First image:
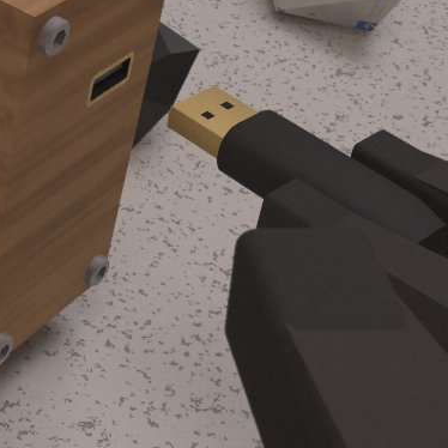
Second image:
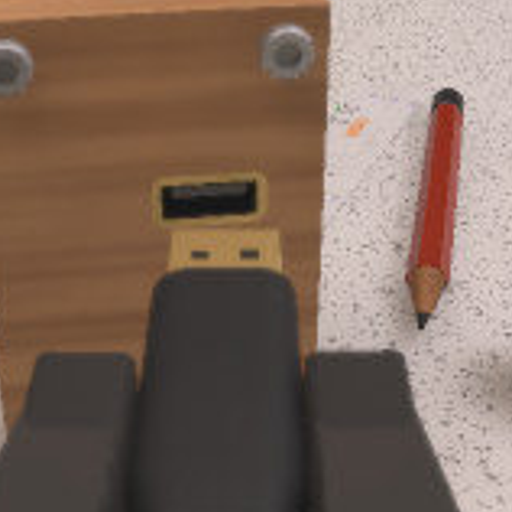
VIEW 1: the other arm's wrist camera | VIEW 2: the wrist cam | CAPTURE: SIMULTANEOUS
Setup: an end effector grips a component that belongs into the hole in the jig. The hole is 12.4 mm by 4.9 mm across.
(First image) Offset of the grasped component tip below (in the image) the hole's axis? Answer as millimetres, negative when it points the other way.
-2

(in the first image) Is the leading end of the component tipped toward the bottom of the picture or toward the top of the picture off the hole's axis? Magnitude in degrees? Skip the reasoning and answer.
Up, 4.8 degrees

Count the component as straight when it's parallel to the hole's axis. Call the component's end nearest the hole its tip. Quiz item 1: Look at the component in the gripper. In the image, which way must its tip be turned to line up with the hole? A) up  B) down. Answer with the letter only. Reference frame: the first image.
B

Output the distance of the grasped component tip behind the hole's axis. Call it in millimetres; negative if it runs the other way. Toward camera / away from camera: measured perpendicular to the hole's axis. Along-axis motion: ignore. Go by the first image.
-2

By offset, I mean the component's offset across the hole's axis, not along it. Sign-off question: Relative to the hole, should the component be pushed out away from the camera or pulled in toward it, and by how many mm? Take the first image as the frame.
Out away from the camera, 2 mm

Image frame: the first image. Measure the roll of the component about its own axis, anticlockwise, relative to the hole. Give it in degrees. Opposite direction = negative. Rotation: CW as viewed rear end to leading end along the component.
0.9

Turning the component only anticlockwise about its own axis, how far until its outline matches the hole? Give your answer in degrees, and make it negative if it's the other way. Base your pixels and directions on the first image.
-0.9

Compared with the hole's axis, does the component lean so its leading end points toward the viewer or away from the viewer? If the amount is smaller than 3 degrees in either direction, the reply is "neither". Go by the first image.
Away

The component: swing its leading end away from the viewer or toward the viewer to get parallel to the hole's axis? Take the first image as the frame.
Toward

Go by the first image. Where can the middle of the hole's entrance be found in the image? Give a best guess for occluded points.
(110,78)

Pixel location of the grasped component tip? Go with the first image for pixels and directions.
(190,105)

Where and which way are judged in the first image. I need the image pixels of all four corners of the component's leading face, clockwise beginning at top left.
(170,105), (214,84), (209,104), (165,126)

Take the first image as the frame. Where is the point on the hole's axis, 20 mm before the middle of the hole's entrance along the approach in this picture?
(203,126)

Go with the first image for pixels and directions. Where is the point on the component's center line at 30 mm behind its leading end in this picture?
(330,193)

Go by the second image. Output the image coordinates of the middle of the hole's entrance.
(209,200)

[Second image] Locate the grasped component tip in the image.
(226,246)

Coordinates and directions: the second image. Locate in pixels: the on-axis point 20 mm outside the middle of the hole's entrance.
(232,284)

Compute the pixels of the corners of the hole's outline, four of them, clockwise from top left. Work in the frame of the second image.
(160,186), (258,179), (257,213), (161,220)

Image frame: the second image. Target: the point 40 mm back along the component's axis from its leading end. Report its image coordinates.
(217,491)

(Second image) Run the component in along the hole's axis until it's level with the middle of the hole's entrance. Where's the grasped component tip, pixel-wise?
(207,179)

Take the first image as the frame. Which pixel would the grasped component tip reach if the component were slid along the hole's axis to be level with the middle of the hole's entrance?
(112,66)
